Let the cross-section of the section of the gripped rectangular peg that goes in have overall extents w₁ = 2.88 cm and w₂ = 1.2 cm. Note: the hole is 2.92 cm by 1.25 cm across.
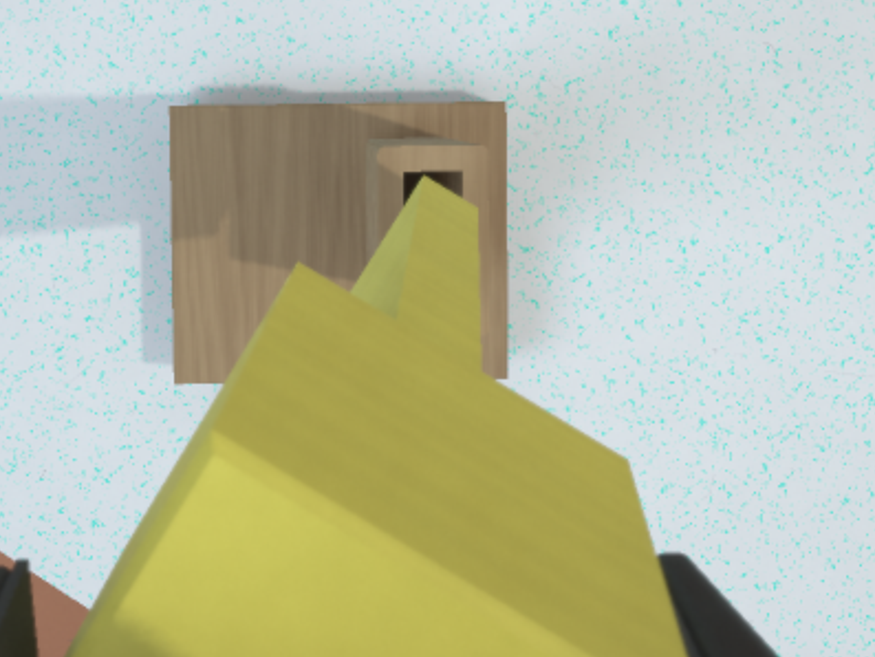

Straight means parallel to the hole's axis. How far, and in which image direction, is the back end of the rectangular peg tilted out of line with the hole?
8° to the left
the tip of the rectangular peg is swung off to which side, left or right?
right
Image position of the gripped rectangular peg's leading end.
(411, 252)
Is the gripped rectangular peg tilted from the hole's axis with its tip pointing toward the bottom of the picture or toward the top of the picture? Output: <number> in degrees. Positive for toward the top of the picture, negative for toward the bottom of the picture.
10
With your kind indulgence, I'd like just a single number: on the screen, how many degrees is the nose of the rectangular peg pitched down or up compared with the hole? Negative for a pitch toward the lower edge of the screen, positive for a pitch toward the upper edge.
+10°
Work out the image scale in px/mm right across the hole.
4.8
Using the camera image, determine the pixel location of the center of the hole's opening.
(433, 241)
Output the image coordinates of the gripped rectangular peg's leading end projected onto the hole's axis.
(441, 250)
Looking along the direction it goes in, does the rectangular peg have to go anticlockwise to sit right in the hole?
Yes
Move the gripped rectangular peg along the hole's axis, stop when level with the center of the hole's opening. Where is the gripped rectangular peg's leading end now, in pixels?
(406, 242)
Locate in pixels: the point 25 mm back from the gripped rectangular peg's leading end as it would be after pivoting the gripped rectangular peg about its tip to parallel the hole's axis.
(424, 272)
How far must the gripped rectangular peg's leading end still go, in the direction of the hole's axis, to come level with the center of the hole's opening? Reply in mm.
Unclear from nearly end-on: about 0 to 17 mm. A look from the side would settle it.
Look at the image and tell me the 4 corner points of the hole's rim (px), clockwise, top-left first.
(403, 171), (462, 170), (464, 310), (404, 311)
